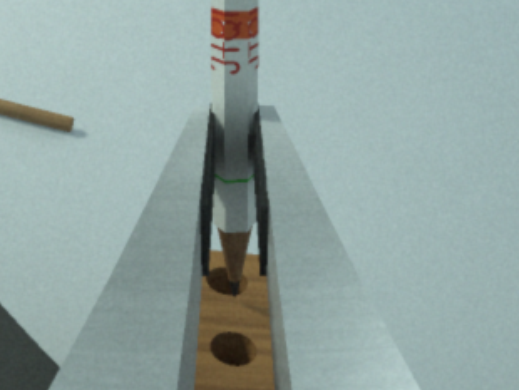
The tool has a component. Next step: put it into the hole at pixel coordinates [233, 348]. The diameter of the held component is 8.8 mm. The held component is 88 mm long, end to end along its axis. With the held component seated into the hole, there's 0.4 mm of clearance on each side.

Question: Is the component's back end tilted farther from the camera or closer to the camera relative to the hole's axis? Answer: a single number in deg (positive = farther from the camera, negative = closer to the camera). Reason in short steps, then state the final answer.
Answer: If it were straight, the component would be seen about 48° from end-on
It's seen about 53° from end-on
Its back end leans 53 - 48 = 5° farther from the camera, so its leading end points closer to the camera
Final answer: 5
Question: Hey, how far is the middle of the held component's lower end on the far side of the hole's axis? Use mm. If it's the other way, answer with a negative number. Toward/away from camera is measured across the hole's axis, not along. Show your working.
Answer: Leading end at (234,295), hole at (233,348)
Gap along the axis ≈ 1.8 mm
Pushed straight in, it lands at (233,301)
Its miss has a component of 45.5 px farther from the camera
Scale that way ≈ 3.23 px/mm
Offset = 45.5 / 3.23 = 14.1 mm
Final answer: 14.1
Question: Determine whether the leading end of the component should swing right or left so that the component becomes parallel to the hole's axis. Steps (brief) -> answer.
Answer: Leading end at (234,295)
50 mm back along its center line: (234,79)
If it were straight, that would be at (286,94)
The difference has a component of 54.8 px left
At about 5.42 px/mm, that's 54.8 / 5.42 = 10.1 mm
Its back end leans asin(10.1 / 50) = 12° that way, so its leading end points right
Final answer: Left
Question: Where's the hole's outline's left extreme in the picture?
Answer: (210,342)
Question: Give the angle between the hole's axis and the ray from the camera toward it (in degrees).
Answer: 43°
